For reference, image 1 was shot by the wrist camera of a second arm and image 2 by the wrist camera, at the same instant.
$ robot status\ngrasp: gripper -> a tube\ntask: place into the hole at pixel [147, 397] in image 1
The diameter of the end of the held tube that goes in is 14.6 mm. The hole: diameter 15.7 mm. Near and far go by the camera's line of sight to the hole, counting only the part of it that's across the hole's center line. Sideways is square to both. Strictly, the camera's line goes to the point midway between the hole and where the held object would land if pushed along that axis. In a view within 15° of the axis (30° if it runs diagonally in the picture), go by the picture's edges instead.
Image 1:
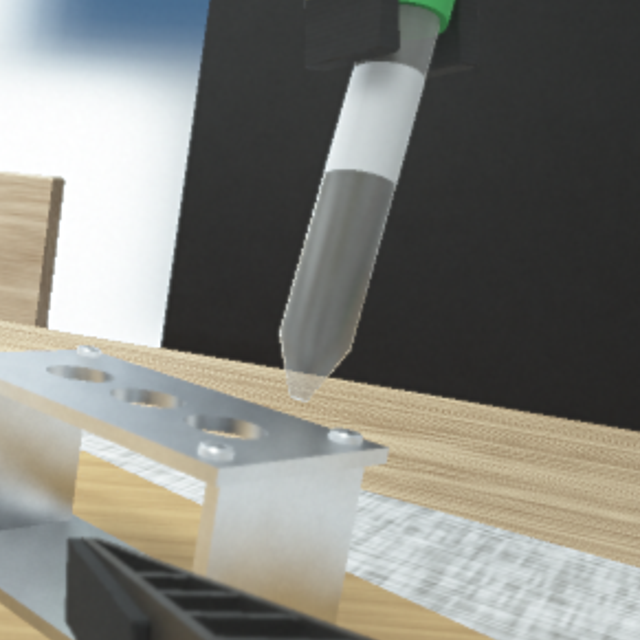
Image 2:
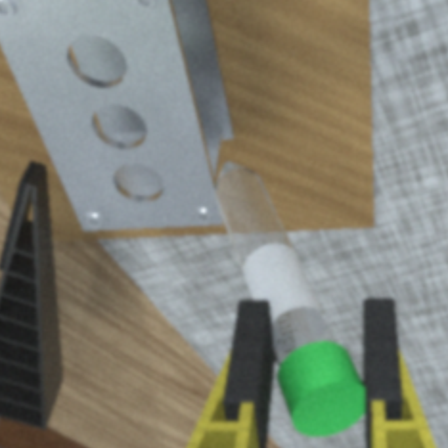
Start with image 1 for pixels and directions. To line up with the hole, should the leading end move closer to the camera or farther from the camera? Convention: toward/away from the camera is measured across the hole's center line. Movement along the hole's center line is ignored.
closer
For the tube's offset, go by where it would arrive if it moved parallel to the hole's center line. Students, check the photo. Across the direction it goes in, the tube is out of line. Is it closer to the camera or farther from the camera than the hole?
Farther
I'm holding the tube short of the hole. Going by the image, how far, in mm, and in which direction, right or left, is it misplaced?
30.0 mm, right
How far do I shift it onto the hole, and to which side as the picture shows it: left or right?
30.0 mm to the left
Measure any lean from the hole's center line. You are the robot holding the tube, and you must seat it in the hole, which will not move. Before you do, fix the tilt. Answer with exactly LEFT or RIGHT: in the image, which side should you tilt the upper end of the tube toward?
LEFT
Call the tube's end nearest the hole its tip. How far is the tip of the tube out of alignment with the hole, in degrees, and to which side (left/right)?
7 degrees, left
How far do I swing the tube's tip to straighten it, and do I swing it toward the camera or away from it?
18°, away from the camera
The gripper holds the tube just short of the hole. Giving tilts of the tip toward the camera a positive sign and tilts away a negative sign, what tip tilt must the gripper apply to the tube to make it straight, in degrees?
-18°
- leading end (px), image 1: [298, 399]
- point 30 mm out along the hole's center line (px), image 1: [166, 257]
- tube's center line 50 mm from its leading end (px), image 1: [359, 181]
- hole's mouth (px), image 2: [119, 127]
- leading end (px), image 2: [229, 167]
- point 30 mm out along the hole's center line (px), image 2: [100, 197]
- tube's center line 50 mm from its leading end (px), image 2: [271, 267]
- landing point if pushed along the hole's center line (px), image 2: [229, 162]
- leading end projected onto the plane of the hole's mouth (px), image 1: [296, 408]
